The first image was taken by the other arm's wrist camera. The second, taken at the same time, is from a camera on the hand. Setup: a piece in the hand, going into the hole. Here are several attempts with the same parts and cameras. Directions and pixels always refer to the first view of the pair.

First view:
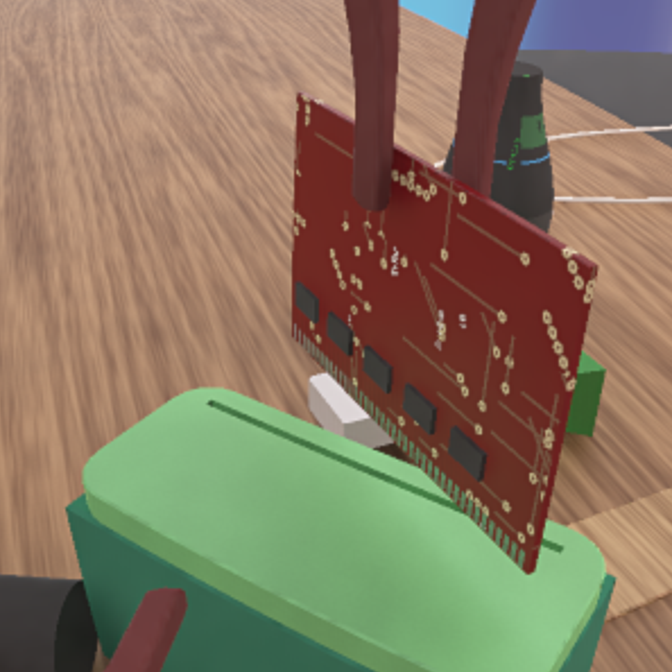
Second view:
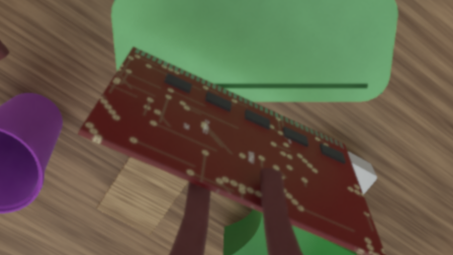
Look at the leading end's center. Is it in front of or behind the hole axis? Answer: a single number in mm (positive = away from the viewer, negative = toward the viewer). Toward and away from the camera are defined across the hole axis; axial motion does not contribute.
-2

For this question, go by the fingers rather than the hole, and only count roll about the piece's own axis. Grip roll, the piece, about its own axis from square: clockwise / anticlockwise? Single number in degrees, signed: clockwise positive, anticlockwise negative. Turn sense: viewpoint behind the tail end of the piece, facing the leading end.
27

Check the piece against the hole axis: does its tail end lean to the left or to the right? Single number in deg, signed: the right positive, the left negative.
1

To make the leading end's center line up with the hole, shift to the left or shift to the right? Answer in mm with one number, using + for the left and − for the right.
4
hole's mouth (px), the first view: [369, 470]
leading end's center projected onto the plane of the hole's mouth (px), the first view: [391, 479]

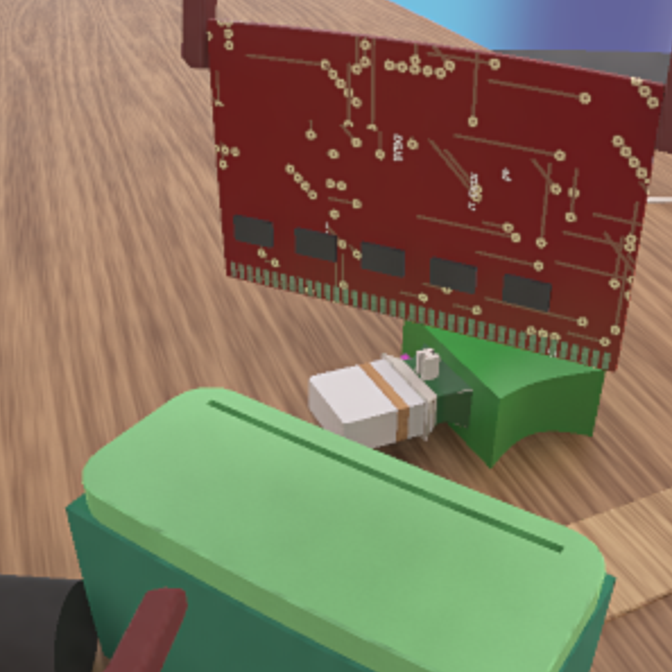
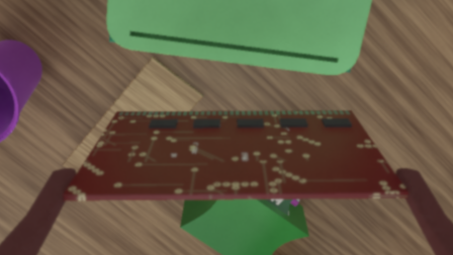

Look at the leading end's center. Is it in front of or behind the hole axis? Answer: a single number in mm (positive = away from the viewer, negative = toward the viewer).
14

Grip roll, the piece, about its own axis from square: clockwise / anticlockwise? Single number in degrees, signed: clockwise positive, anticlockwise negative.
0

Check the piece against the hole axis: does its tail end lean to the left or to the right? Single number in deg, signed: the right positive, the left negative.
-2

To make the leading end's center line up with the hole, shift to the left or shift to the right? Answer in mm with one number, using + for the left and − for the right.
6
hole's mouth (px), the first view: [369, 470]
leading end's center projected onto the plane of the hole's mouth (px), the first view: [401, 428]

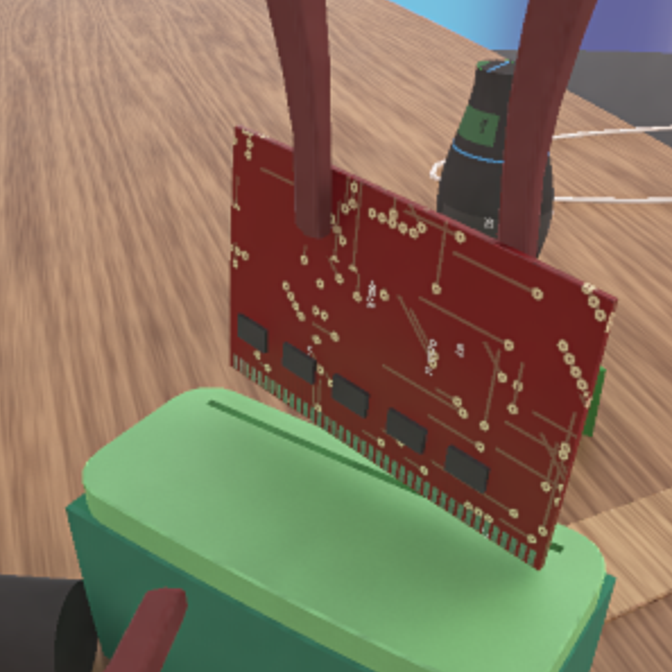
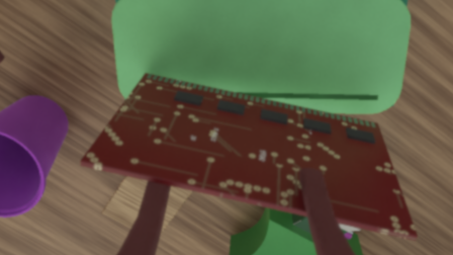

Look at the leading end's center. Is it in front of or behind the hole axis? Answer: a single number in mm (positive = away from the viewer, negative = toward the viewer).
0

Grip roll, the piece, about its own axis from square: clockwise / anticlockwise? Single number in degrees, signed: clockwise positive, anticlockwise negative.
11

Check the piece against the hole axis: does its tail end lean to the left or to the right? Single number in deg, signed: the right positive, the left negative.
3

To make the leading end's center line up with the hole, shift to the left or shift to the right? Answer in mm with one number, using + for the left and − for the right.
0
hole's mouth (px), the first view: [369, 470]
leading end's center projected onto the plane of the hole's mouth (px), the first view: [368, 470]
